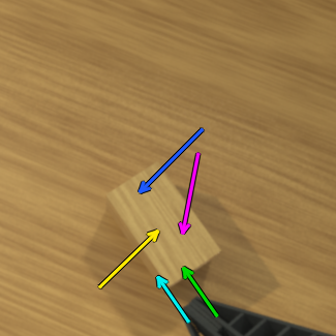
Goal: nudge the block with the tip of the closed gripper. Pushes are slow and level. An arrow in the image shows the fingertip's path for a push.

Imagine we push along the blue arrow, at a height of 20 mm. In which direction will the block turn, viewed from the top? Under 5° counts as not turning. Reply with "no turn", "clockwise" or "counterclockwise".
counterclockwise
